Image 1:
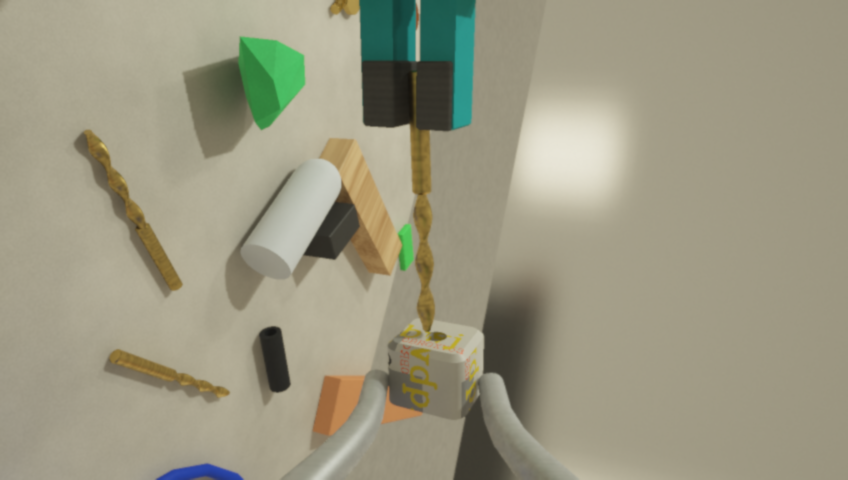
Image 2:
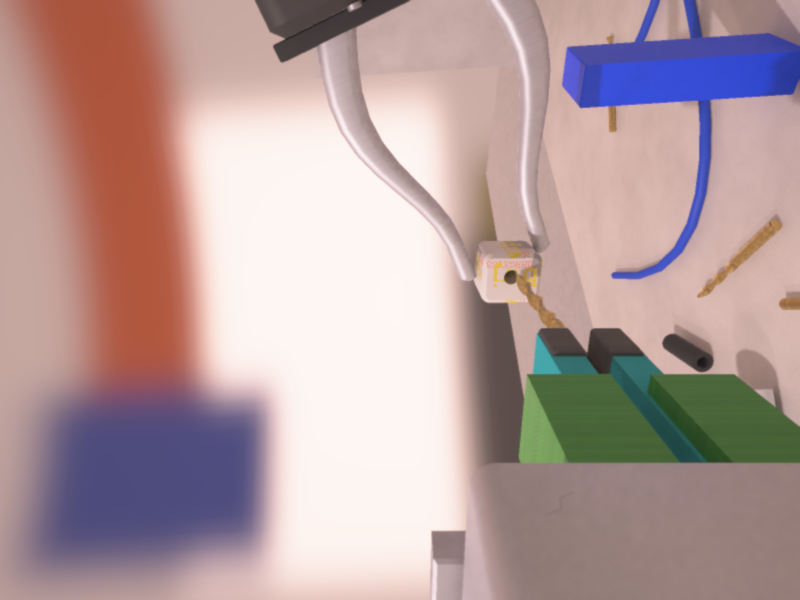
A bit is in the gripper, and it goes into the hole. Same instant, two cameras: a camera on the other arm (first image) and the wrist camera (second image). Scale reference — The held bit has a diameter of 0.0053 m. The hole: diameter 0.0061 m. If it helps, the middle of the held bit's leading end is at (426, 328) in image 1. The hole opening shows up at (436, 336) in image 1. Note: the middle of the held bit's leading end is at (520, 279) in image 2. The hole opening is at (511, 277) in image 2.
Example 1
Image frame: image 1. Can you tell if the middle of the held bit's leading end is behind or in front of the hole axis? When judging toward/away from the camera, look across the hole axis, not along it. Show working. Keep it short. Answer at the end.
Image 1: leading end at (426, 328), hole at (436, 336)
Image 2: leading end at (520, 279), hole at (511, 277)
Let g be the gap along the axis, d the offset away from image 1's camera, and s the offset to the right in image 1
s ≈ -2.8 mm
In image 1 it looks 2.2 mm out along the axis: 0.9 g + 0.44 d = 2.2
In image 2 it looks 2.6 mm out along the axis: 0.41 g + 0.89 d - 0.19 s = 2.6
Solving: g = 1.7 mm, d = 1.5 mm
Answer: behind

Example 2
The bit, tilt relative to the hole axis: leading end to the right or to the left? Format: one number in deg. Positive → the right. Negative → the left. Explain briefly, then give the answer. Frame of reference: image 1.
Leading end at (426, 328)
50 mm back along its center line: (420, 151)
If it were straight, that would be at (424, 152)
The difference has a component of 4.6 px to the left
At about 3.8 px/mm, that's 4.6 / 3.8 = 1.2 mm
Its tail end leans asin(1.2 / 50) = 1° that way, so its leading end points to the right
Answer: +1

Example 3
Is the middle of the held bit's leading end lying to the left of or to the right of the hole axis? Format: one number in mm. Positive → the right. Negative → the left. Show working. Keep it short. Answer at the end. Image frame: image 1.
Leading end at (426, 328), hole at (436, 336)
Gap along the axis ≈ 1.7 mm
Pushed straight in, it lands at (426, 333)
Its miss has a component of 9.7 px to the left
Scale that way ≈ 3.5 px/mm
Offset = 9.7 / 3.5 = 2.8 mm
Answer: -2.8

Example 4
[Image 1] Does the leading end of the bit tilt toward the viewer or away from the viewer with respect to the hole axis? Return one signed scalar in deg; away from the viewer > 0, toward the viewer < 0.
-4

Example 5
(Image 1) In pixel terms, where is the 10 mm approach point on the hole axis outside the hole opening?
(436, 303)

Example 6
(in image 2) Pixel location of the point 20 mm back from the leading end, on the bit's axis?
(536, 300)

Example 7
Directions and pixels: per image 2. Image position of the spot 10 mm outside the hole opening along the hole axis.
(517, 286)

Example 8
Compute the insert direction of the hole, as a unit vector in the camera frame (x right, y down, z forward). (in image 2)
[-0.03, -0.38, 0.93]

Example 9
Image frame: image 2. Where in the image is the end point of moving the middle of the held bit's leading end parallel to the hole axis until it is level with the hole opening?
(519, 278)
